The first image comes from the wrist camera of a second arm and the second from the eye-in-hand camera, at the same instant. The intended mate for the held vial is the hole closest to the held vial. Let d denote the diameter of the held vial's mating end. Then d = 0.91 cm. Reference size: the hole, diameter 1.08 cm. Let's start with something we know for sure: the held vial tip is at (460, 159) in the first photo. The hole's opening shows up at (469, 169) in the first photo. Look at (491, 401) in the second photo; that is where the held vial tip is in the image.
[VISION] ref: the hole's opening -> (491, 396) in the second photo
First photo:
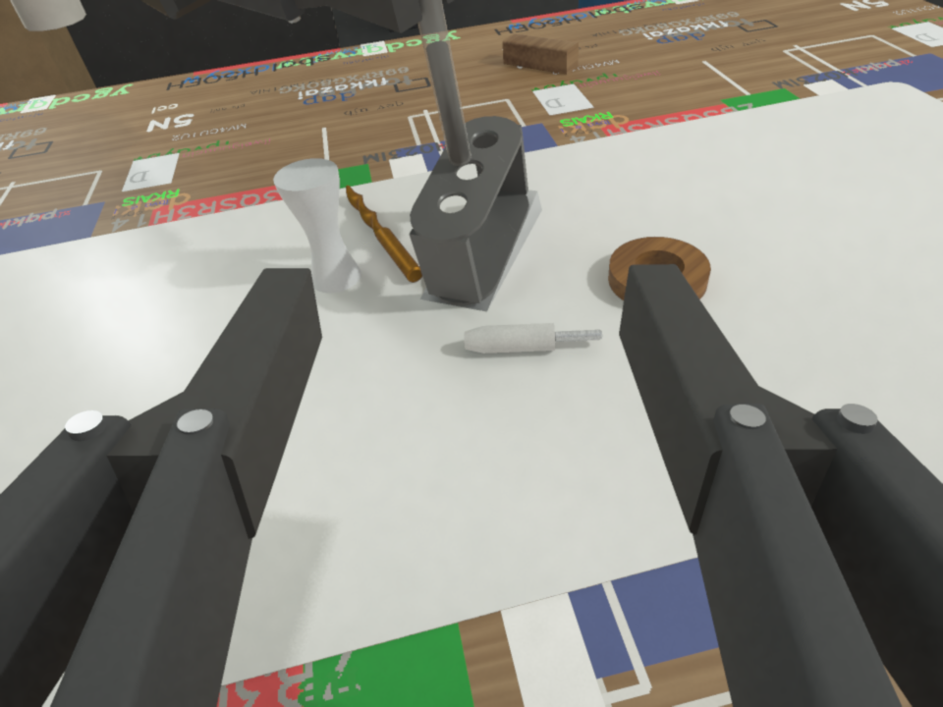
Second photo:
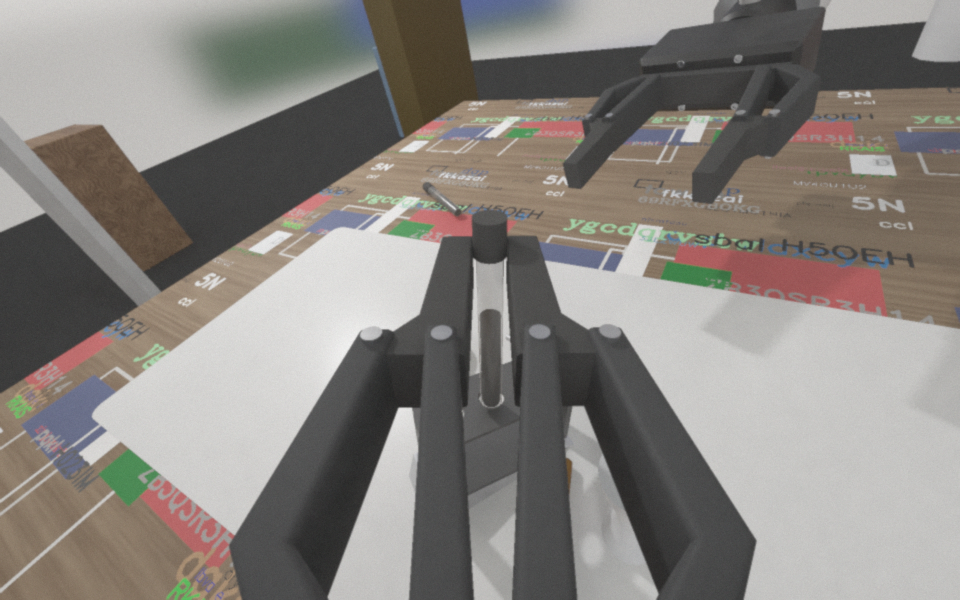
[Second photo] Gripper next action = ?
Move the held vial 5 mm further from the camera. Then push it straight in.
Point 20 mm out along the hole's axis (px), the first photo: (460, 127)
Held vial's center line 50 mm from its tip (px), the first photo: (435, 39)
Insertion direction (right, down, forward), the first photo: [0.16, 0.56, 0.81]
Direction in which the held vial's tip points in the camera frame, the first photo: [0.16, 0.58, 0.80]
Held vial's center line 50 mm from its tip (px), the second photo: (490, 309)
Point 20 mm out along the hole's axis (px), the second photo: (491, 364)
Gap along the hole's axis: 3 mm
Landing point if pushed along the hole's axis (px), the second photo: (491, 405)
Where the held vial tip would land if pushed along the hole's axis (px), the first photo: (461, 164)
